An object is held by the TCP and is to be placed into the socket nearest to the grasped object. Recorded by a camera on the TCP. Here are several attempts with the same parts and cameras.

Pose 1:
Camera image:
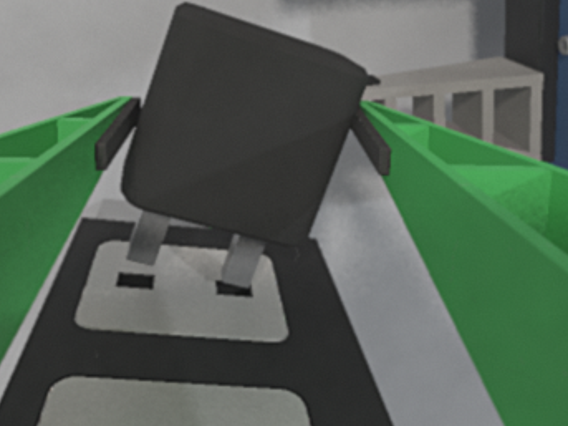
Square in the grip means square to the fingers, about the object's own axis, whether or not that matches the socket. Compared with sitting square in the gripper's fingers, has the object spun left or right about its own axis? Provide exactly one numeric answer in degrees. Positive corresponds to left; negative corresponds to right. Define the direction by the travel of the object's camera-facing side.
-9
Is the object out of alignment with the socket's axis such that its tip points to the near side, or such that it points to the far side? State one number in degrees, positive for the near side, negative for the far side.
1
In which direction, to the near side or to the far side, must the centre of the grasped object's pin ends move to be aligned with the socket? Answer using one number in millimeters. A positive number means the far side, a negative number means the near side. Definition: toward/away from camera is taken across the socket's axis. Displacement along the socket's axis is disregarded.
0.0
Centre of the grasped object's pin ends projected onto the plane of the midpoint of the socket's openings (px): (185, 284)

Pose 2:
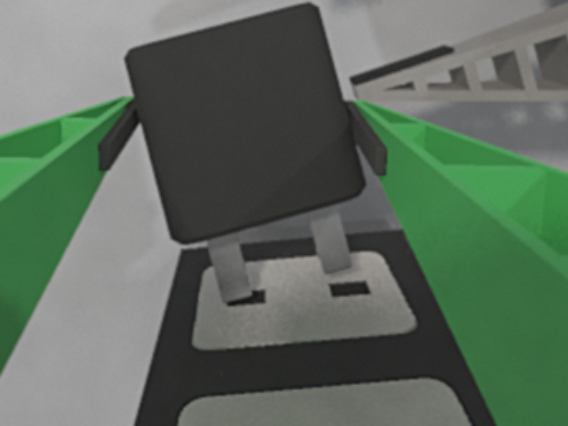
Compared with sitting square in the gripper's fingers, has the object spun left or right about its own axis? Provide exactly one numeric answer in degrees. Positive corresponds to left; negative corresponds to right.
-2
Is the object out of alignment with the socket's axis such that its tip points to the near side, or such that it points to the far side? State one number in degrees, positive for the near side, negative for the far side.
6
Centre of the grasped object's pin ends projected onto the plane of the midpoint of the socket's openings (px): (288, 294)

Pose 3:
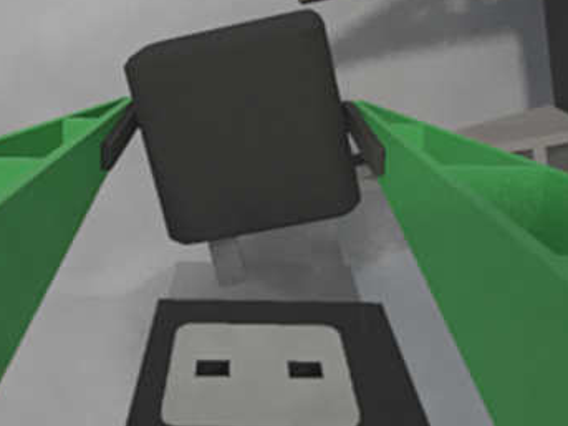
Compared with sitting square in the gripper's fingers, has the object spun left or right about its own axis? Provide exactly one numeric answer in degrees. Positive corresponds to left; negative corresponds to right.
3
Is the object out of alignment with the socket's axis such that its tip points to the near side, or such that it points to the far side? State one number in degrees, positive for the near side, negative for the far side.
-1
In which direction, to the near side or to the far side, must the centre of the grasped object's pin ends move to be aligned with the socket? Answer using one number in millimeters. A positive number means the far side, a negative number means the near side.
3.6
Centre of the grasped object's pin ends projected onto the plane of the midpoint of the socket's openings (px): (278, 381)

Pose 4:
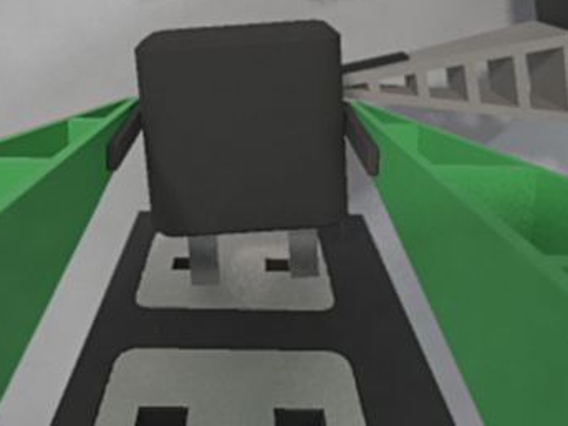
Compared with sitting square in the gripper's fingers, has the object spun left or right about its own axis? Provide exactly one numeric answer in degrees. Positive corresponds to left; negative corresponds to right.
0
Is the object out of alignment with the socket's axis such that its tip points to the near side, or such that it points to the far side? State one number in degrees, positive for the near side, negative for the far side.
1
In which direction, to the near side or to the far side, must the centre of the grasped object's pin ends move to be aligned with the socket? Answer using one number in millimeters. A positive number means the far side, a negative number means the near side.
7.9
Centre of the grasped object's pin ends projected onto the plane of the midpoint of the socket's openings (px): (255, 283)

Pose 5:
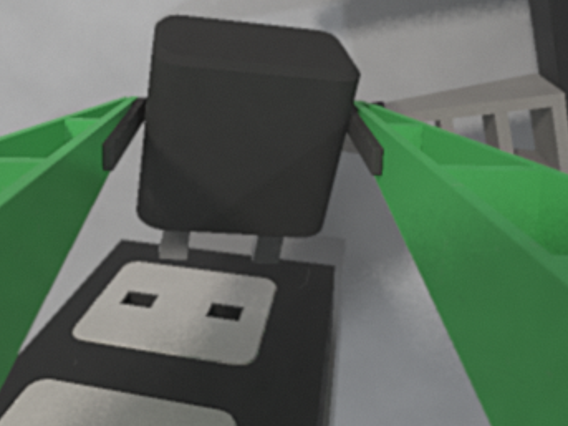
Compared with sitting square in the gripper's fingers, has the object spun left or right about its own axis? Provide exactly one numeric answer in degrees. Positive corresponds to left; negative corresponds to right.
-6
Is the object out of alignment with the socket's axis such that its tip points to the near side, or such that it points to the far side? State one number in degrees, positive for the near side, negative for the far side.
-14
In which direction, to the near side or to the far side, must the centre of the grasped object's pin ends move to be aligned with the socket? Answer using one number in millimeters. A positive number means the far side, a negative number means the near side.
2.2
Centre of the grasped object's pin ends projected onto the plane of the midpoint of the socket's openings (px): (218, 309)

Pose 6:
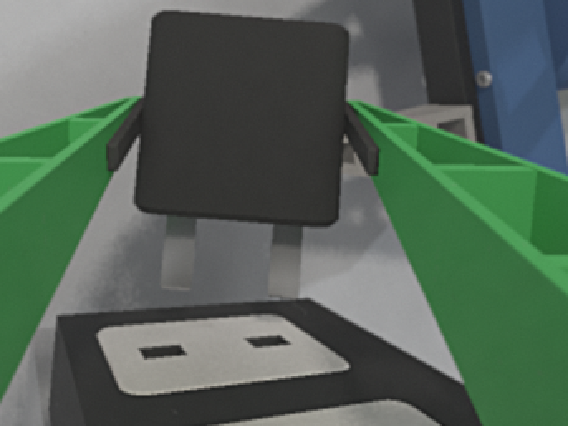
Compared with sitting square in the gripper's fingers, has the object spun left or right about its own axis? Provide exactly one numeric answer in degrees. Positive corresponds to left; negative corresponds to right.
0
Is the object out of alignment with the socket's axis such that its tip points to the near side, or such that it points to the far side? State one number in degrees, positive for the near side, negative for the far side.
-2
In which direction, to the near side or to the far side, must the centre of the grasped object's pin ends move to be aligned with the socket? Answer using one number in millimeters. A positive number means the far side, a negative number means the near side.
-4.0
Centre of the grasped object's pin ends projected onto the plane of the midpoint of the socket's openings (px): (227, 339)

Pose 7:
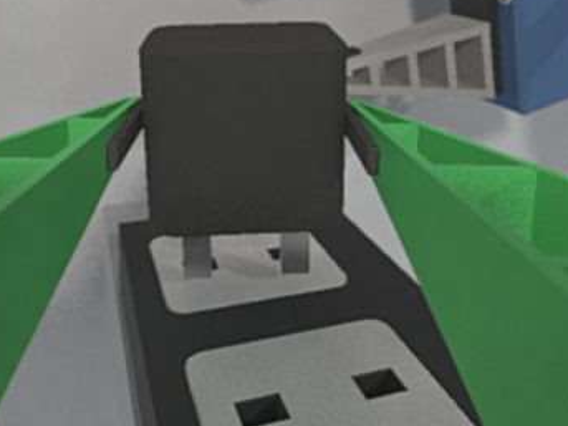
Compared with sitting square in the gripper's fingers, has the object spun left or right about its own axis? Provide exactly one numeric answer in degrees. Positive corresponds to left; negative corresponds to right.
-3
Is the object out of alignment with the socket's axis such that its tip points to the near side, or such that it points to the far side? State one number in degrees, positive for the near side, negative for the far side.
-3
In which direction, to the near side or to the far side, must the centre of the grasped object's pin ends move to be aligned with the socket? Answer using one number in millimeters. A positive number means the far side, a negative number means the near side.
11.1
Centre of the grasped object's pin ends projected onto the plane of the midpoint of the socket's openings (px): (246, 284)

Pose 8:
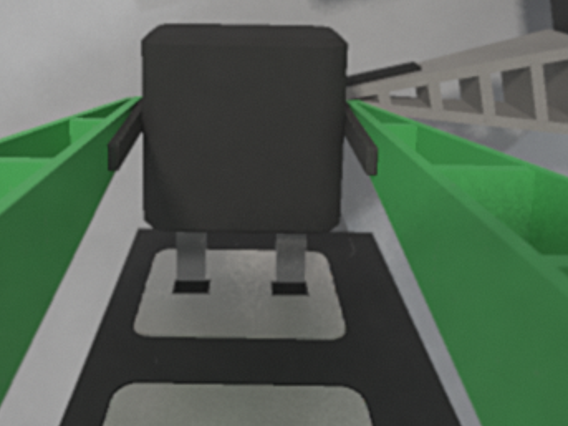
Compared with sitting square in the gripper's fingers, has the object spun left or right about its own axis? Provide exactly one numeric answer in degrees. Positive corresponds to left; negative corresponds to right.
0
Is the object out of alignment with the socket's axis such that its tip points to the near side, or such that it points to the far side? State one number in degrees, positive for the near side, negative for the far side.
0
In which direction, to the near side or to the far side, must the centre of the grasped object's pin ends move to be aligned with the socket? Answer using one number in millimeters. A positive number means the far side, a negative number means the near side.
0.0
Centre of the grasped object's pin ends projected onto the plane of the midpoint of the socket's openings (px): (240, 287)
